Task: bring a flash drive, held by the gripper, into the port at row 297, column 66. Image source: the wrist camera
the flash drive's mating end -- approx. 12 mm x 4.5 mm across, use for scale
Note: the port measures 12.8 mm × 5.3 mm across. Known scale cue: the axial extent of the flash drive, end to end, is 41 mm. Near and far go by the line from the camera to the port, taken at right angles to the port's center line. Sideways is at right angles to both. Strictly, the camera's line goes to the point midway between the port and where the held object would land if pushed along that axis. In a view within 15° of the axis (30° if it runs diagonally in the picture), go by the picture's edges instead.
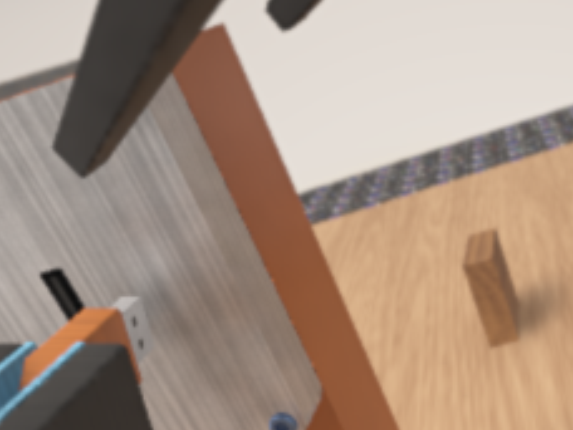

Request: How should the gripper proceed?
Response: Turn the flash drive 15° counterclockwise, as seen from its back end. Move the flash drive 13.3 mm up in the image and 11.8 mm away from the camera. Then slide it straight in.
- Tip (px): (138, 321)
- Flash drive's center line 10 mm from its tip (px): (119, 341)
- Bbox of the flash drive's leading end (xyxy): [120, 296, 155, 346]
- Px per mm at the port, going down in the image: 5.0
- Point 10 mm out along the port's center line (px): (43, 315)
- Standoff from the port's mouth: 4.3 mm
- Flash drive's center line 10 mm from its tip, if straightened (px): (118, 341)
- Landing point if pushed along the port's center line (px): (146, 314)
